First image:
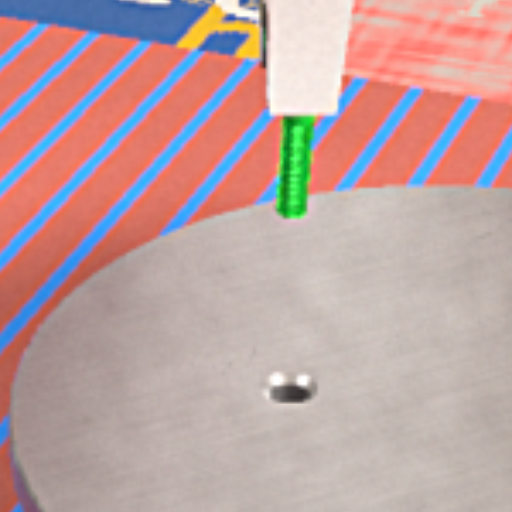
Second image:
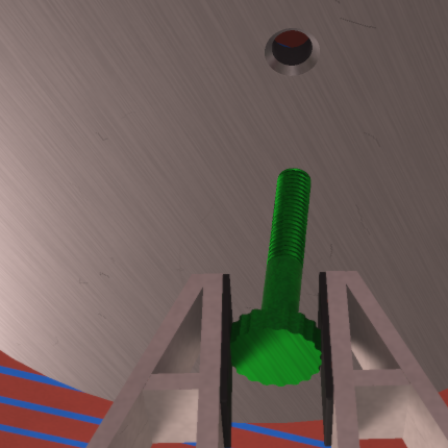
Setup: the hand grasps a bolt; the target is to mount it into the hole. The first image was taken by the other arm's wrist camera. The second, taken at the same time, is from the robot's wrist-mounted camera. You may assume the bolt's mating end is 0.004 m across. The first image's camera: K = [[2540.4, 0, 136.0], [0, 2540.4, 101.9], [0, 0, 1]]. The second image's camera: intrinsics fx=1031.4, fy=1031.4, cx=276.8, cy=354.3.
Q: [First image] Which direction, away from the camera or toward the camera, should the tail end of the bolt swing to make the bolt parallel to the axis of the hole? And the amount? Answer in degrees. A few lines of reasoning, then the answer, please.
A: Tip at [291, 210]
10 mm back along its center line: [296, 141]
If it were straight, that would be at [293, 137]
The difference has a component of 3.7 px toward the camera
At about 3.7 px/mm, that's 3.7 / 3.7 = 1.0 mm
Its tail end leans asin(1.0 / 10) = 6° that way, so its tip points away from the camera
=> away, 6°
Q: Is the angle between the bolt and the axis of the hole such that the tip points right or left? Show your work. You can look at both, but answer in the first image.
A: Tip at [291, 210]
10 mm back along its center line: [296, 141]
If it were straight, that would be at [293, 137]
The difference has a component of 3.7 px right
At about 8.34 px/mm, that's 3.7 / 8.34 = 0.4 mm
Its tail end leans asin(0.4 / 10) = 2° that way, so its tip points left
=> left
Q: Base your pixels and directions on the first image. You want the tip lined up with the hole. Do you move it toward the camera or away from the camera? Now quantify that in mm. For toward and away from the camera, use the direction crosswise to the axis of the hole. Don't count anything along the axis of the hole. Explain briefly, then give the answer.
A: The first image: tip at [291, 210], hole at [289, 388]
The second image: tip at [294, 179], hole at [292, 52]
Let g be the gap along the axis, d the offset away from the first image's camera, and s the offset to the right in the first image
s ≈ -0.5 mm
In the first image it looks 21.5 mm out along the axis: 0.85 g + 0.53 d = 21.5
In the second image it looks -0.4 mm across the axis (right is positive): 0.99 d - 0.13 s = -0.4
Solving: g = 25.6 mm, d = -0.5 mm
=> away, 0.5 mm
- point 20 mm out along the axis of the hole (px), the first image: [294, 249]
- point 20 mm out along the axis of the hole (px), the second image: [296, 151]
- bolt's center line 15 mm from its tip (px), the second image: [283, 278]
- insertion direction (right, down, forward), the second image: [-0.02, -0.77, 0.63]
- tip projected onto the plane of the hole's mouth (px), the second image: [289, 48]
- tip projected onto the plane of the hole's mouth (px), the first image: [285, 389]
